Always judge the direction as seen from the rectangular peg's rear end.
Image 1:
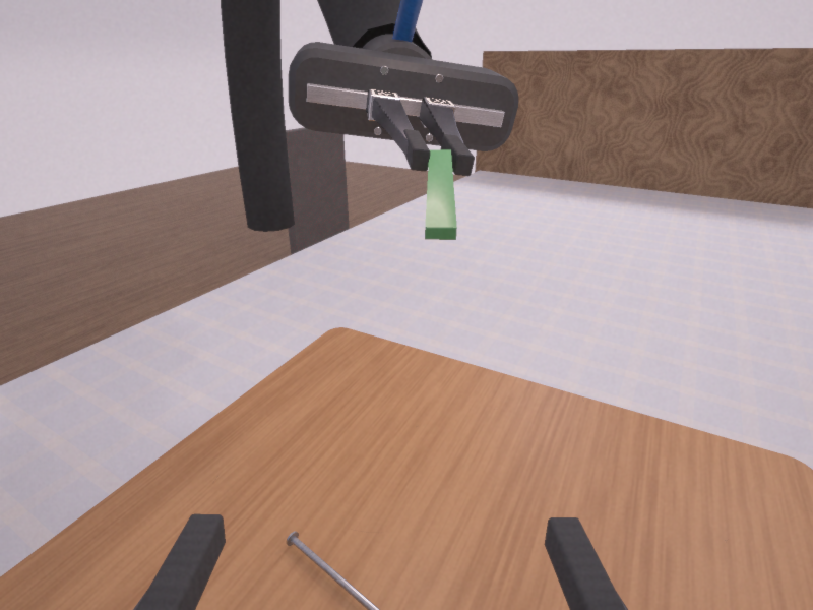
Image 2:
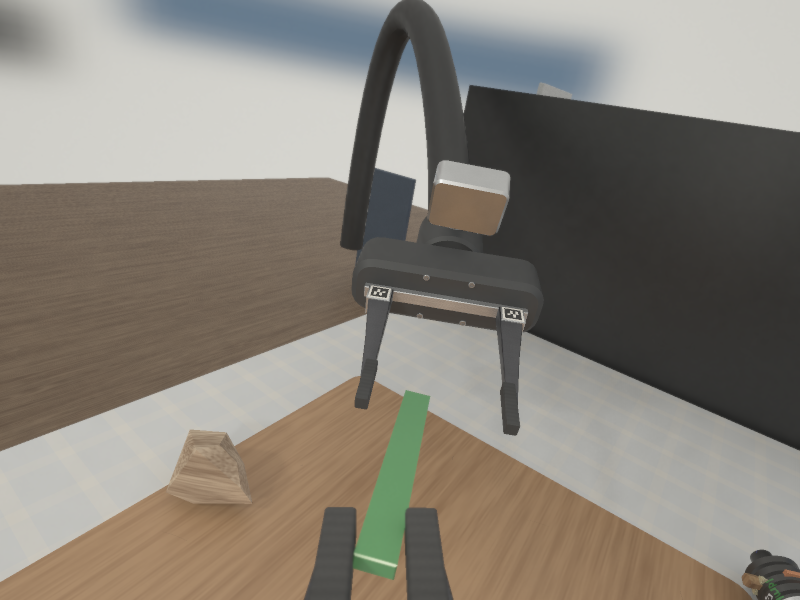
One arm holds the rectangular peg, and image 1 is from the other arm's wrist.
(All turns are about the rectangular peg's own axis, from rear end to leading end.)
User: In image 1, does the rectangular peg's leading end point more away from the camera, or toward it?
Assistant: Toward
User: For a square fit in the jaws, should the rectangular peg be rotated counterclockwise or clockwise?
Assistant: Counterclockwise
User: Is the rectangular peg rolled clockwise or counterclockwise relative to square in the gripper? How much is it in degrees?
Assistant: Clockwise, 9.1 deg
